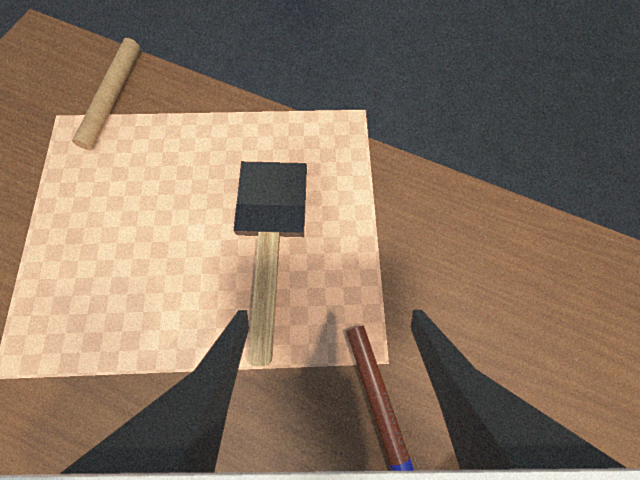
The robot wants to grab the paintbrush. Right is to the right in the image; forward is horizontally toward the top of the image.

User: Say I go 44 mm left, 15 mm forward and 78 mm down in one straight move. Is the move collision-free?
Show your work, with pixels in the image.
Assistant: Path of the gripper's tip: [330, 318] to [263, 305]
Height above the table: 129 mm to 51 mm
Nothing is in the way.
Answer: Yes
